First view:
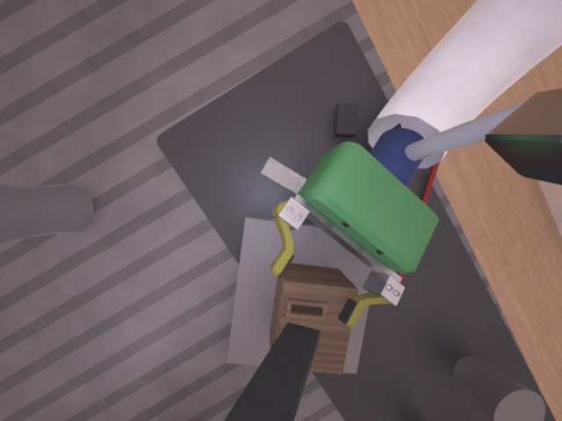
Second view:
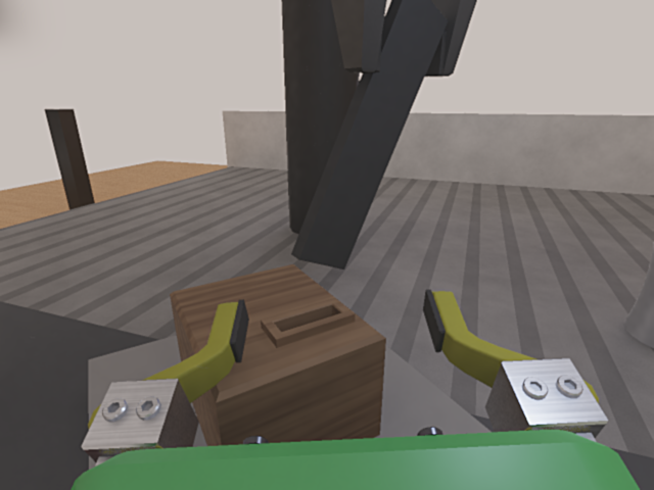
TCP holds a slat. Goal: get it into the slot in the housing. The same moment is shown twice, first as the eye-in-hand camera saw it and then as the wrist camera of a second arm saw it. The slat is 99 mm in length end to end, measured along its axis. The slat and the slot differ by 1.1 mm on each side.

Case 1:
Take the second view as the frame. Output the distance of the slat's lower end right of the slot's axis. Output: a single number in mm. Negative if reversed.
4

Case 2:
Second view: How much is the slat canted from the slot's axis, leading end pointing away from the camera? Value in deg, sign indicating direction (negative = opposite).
-12.1

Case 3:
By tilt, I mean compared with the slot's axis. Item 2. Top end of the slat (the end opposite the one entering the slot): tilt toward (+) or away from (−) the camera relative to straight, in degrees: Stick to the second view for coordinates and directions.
-12.1°

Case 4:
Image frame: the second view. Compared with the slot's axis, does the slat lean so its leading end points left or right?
left

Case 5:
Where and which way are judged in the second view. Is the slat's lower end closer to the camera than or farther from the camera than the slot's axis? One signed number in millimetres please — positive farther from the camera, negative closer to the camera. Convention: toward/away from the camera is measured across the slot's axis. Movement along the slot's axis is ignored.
5

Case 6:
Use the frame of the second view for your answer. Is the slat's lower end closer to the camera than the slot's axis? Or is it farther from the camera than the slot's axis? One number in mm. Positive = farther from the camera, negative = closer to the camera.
5

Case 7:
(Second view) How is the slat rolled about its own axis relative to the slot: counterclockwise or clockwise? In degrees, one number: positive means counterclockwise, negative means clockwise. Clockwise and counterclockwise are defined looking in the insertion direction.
7.1
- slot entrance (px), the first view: (306, 310)
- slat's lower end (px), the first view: (303, 329)
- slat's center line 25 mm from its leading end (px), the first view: (292, 352)
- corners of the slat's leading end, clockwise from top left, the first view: (287, 322), (320, 330), (320, 337), (287, 329)
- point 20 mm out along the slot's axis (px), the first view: (312, 326)
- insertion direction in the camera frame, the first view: [-0.06, -0.09, 0.99]
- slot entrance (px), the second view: (308, 316)
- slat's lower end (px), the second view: (318, 262)
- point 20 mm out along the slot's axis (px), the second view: (307, 269)
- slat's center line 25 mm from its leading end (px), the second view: (343, 200)
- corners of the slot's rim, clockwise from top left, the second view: (273, 321), (332, 303), (342, 312), (281, 331)
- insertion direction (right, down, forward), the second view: [0.00, 0.93, 0.36]
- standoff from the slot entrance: 20 mm
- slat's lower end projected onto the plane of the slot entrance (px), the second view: (319, 309)
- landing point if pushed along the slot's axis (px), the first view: (298, 312)

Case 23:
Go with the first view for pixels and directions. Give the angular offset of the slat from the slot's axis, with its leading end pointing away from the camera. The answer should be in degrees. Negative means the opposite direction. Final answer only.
11.8

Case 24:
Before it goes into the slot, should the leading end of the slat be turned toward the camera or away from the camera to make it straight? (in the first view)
toward

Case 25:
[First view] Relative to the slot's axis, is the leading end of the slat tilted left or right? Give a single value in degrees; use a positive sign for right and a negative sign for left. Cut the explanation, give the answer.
22.7

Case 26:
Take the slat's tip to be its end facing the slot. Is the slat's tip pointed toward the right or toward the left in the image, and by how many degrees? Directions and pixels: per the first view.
Toward the right, 22.7°
